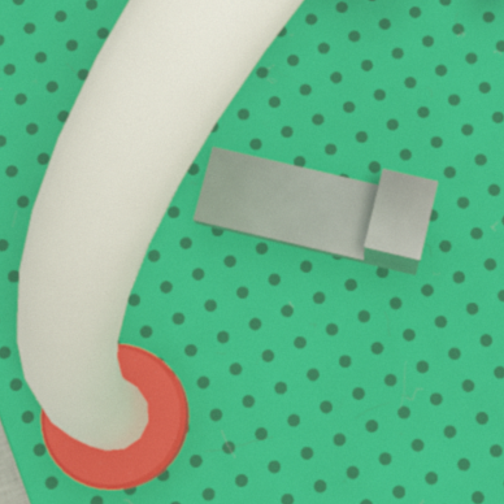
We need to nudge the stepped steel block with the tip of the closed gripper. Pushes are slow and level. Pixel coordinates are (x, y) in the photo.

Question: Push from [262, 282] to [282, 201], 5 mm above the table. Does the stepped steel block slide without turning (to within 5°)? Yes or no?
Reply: No
